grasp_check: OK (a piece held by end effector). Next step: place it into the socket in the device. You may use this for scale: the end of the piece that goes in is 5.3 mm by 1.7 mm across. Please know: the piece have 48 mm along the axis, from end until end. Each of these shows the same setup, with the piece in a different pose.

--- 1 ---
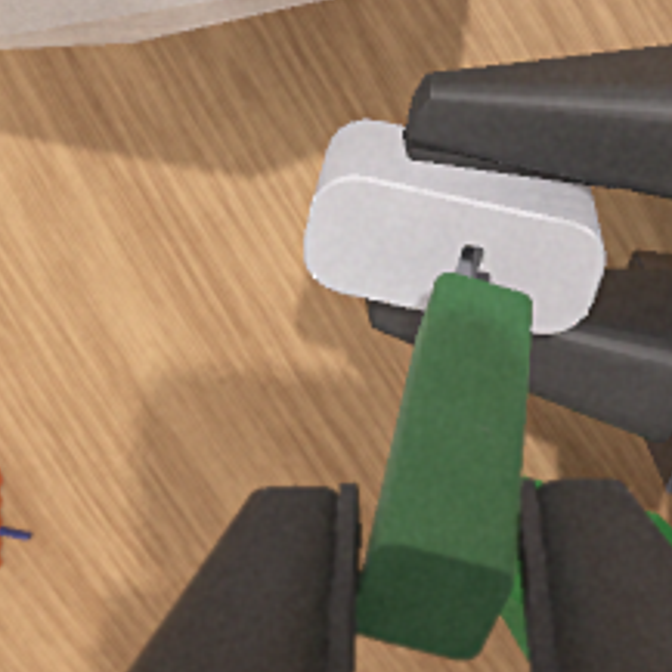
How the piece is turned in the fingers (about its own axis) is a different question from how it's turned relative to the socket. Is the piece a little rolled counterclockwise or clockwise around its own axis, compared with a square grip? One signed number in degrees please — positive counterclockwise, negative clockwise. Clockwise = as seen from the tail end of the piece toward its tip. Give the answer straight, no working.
-16.4

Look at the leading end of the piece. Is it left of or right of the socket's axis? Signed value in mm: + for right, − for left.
+1

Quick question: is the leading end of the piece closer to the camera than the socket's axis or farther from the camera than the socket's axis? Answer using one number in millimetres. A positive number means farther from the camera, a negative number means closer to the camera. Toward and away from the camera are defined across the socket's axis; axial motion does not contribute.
0

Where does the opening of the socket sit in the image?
(468, 270)

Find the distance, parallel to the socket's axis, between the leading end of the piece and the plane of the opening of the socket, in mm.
3 mm

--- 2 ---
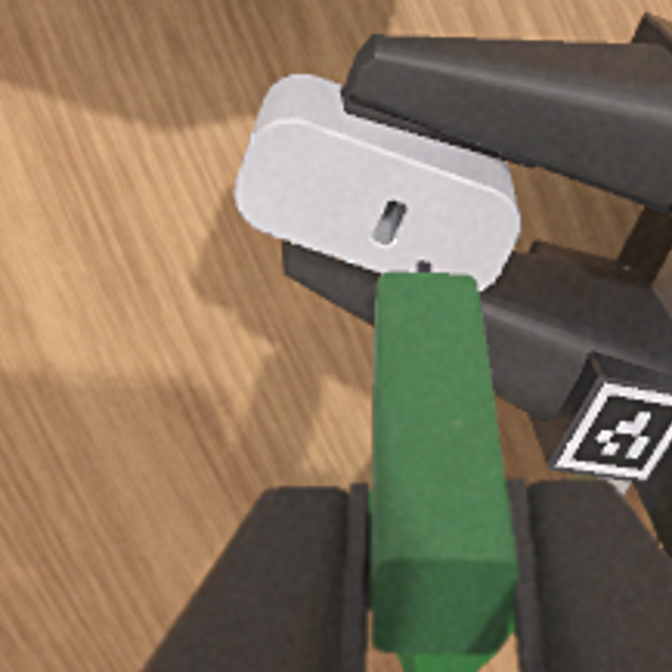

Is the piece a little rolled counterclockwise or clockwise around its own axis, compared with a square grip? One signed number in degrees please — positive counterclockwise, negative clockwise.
-5.3

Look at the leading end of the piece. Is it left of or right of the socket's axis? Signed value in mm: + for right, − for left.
+4

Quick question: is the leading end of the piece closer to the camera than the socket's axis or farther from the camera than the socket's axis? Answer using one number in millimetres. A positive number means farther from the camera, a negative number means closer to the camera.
+1

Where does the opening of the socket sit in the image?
(389, 224)

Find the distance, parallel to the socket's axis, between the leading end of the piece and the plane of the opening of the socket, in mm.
11 mm

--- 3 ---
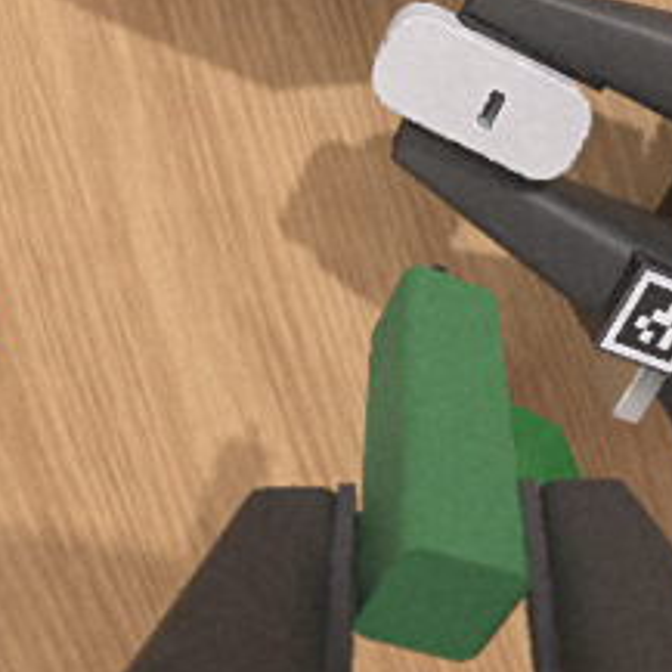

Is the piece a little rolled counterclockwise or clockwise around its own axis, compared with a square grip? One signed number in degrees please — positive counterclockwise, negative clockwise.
-25.2

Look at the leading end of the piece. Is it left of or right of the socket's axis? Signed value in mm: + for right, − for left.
-9

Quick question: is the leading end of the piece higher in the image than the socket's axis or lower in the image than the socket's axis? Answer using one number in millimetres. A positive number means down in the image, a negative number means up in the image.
+8

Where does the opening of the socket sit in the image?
(490, 110)

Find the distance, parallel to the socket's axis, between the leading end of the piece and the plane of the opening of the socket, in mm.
Hard to tell when looking along the axis: roughly 33 to 51 mm. A side view would settle it.

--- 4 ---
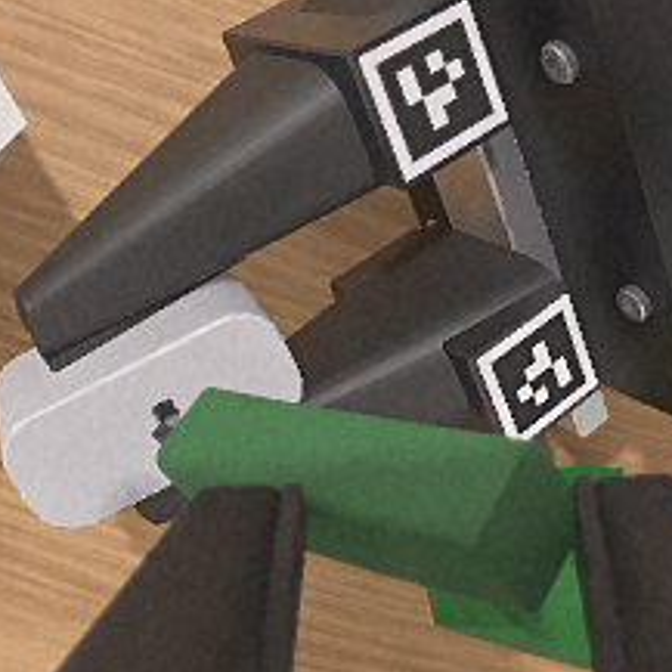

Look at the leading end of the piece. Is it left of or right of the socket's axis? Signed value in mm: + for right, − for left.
-2

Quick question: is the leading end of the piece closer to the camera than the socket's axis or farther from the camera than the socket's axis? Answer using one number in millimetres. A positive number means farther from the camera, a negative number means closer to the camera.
0

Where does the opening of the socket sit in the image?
(173, 425)

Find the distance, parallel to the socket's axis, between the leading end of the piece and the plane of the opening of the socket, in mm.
3 mm

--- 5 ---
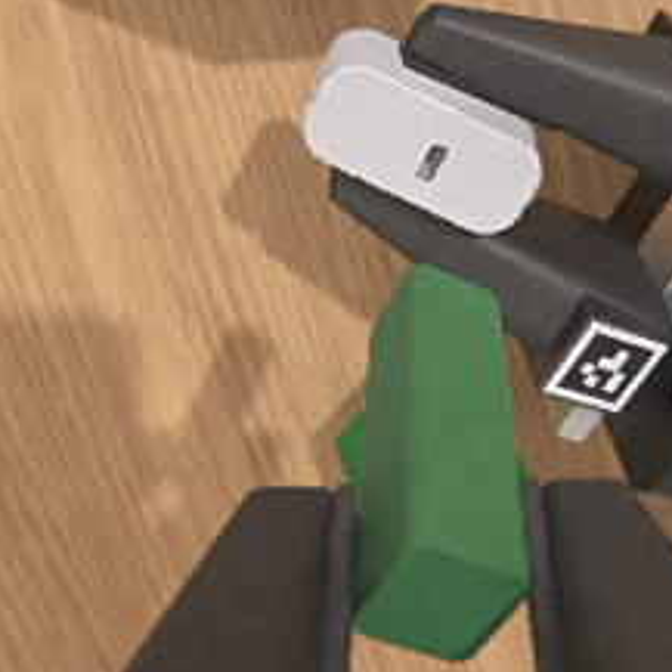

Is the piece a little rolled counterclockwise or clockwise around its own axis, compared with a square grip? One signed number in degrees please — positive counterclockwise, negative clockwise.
-28.6

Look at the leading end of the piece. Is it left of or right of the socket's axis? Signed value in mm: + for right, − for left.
0

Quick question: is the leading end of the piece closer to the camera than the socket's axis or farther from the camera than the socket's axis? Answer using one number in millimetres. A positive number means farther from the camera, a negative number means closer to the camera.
-3

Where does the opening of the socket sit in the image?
(431, 164)

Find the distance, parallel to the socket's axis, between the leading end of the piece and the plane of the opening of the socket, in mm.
34 mm

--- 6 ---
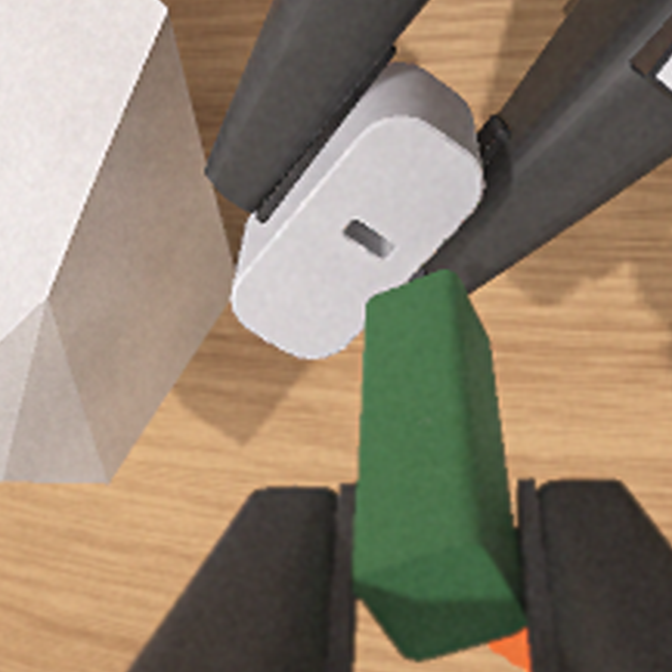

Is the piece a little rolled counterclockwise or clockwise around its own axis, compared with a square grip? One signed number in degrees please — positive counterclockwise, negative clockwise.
+21.7

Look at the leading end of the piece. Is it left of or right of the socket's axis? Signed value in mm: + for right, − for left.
+6

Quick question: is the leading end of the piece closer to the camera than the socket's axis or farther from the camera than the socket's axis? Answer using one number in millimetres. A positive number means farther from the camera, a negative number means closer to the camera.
+4

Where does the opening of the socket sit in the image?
(369, 240)

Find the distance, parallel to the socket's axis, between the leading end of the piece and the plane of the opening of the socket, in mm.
3 mm

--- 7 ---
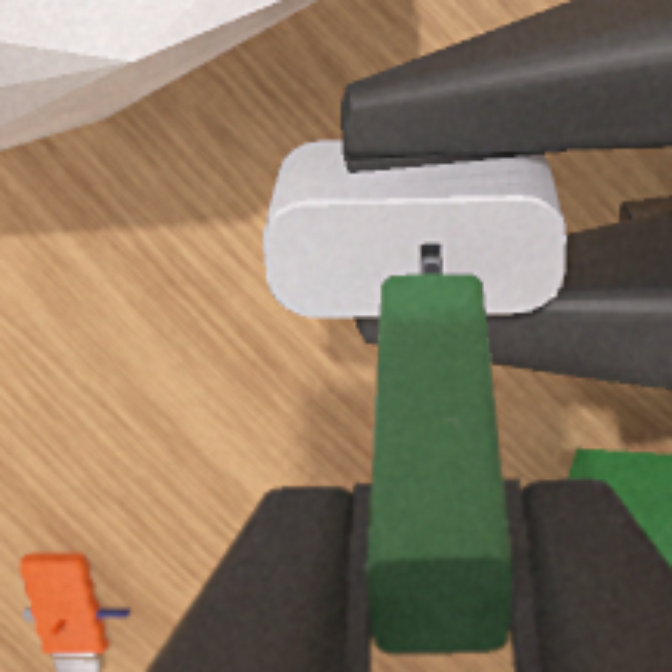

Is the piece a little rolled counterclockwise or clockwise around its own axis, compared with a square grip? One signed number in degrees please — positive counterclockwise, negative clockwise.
0.0

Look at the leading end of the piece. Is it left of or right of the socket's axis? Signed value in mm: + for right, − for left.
0

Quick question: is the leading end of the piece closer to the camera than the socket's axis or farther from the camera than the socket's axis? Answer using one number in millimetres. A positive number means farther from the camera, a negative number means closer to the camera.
0

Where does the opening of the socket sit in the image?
(431, 267)

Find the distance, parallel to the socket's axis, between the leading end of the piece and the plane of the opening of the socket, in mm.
2 mm

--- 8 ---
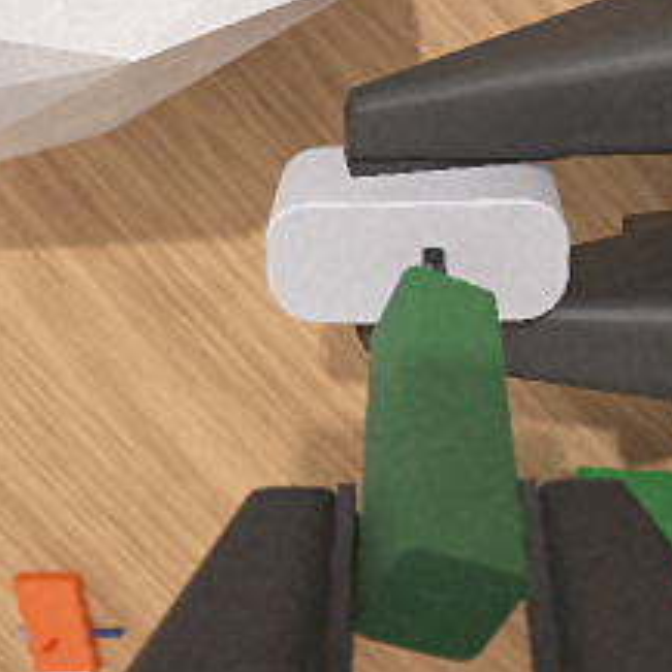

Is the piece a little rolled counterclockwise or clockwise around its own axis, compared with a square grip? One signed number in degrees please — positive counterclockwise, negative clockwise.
-25.0

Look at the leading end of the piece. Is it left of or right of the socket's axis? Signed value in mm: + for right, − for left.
0

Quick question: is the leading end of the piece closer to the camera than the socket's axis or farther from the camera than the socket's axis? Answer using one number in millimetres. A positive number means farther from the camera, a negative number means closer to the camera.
0

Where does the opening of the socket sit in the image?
(433, 272)

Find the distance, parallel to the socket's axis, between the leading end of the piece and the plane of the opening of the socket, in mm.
1 mm
